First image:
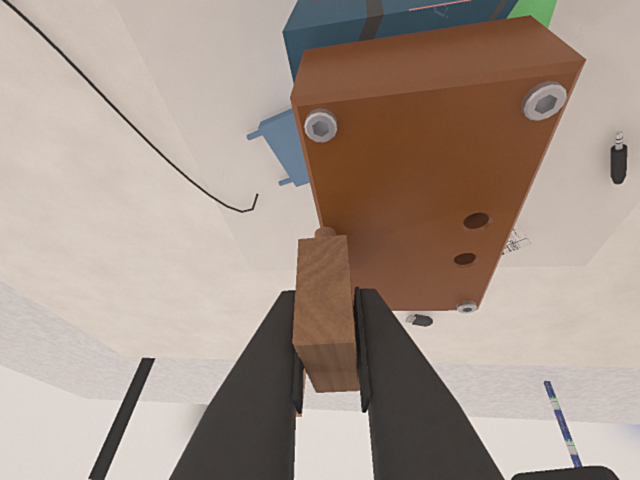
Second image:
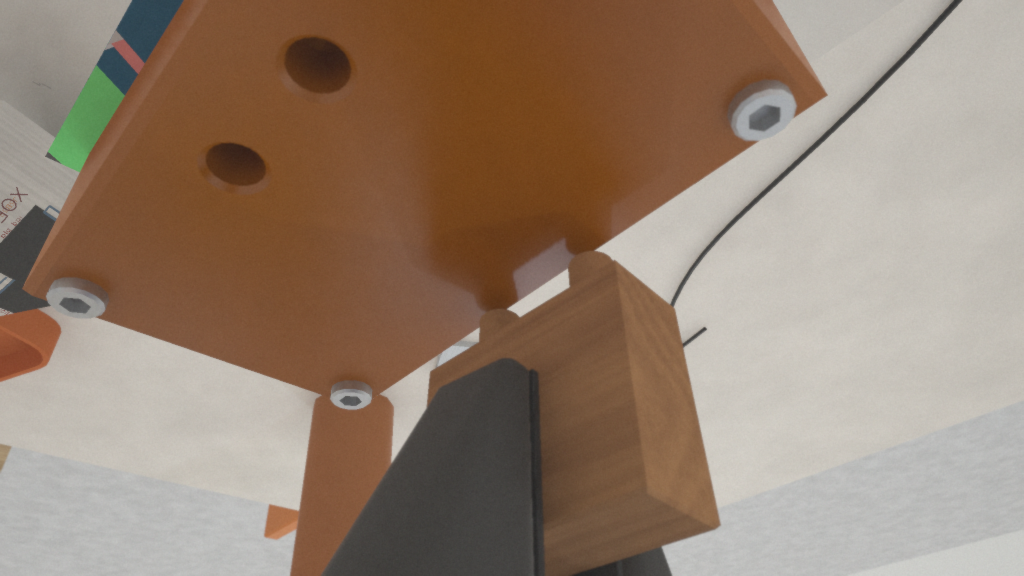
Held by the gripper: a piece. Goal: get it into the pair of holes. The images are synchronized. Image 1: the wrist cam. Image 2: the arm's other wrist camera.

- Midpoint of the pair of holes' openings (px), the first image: [470, 243]
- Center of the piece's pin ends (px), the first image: [328, 250]
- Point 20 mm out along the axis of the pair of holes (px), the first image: [490, 307]
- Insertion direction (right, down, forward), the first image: [0.08, -0.75, 0.65]
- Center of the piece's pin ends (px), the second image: [543, 292]
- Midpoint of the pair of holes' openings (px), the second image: [273, 123]
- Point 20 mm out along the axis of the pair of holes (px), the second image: [234, 278]
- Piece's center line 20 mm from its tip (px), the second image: [549, 424]
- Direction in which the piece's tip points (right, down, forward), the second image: [-0.01, -0.75, 0.67]
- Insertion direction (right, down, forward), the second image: [-0.07, -0.78, 0.62]
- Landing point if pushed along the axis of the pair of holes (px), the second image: [542, 284]
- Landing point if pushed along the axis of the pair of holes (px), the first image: [328, 247]
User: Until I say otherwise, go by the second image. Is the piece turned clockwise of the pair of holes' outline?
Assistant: Yes.
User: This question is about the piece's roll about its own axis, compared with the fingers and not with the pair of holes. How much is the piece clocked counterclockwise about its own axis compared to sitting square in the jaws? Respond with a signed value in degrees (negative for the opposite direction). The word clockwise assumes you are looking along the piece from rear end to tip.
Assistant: 5
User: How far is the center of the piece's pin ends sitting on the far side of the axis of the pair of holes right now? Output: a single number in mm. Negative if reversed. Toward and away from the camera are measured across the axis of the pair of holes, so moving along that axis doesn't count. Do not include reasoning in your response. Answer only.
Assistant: 25.0
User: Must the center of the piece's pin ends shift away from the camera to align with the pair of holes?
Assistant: No
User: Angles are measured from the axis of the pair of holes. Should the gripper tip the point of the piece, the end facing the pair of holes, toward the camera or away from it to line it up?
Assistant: Toward the camera
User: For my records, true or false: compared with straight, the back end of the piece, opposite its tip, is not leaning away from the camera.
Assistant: True
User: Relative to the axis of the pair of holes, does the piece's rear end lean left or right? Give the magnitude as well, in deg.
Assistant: 4 degrees left
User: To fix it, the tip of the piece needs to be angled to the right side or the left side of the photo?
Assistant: It needs to be angled to the left side.
